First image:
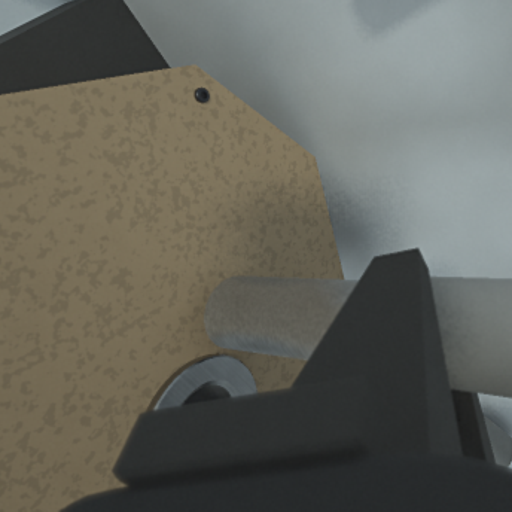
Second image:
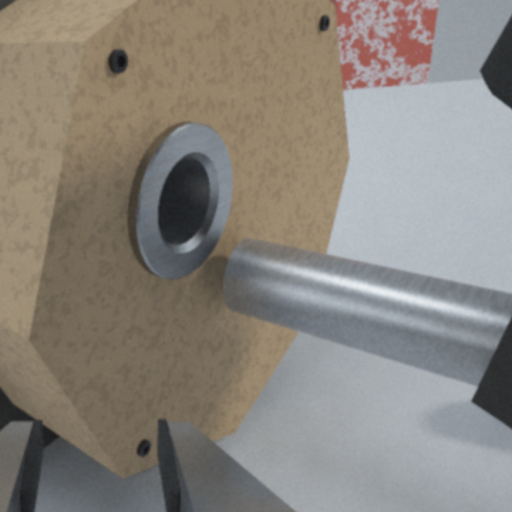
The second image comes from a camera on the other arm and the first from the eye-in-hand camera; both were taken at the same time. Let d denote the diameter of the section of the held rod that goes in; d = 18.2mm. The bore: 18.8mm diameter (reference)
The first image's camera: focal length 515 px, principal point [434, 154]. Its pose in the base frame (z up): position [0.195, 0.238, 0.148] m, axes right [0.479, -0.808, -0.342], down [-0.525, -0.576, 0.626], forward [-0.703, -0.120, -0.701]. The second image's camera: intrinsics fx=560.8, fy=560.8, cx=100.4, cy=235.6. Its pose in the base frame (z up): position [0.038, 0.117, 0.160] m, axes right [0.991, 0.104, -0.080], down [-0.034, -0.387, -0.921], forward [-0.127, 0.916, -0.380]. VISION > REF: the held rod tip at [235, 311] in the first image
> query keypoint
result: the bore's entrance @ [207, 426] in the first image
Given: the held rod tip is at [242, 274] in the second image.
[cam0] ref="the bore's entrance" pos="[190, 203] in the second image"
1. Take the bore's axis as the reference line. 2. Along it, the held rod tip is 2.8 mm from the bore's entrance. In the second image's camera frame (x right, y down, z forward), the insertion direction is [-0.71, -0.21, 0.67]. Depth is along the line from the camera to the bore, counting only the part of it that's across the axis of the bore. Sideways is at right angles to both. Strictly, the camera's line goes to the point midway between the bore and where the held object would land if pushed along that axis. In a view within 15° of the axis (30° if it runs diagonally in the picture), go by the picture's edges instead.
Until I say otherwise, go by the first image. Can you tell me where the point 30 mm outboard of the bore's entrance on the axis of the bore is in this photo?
[297, 453]

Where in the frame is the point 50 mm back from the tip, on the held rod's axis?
[390, 325]

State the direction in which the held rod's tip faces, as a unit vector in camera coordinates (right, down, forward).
[-0.86, 0.10, 0.51]

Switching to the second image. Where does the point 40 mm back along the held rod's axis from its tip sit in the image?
[428, 323]

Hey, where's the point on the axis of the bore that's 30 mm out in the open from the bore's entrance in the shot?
[331, 233]

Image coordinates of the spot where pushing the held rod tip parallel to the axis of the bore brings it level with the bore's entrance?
[231, 271]

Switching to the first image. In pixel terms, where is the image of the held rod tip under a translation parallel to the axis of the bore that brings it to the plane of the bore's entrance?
[227, 310]

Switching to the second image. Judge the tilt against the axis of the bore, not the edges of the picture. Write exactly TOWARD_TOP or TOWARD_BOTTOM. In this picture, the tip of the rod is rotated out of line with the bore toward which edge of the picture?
TOWARD_BOTTOM

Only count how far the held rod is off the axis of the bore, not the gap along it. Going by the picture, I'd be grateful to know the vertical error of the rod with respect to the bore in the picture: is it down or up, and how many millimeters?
Down, 12.5 mm

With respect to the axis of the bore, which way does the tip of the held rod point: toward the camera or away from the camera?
Toward

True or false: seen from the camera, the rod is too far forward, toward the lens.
False

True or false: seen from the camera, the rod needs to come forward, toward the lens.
True

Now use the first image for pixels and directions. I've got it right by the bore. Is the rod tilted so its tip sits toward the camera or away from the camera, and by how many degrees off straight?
Tip away from the camera, 3.1°

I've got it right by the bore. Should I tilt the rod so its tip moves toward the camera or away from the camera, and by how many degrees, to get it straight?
Tip toward the camera, 3.1°

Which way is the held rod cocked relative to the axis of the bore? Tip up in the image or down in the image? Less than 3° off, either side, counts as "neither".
neither
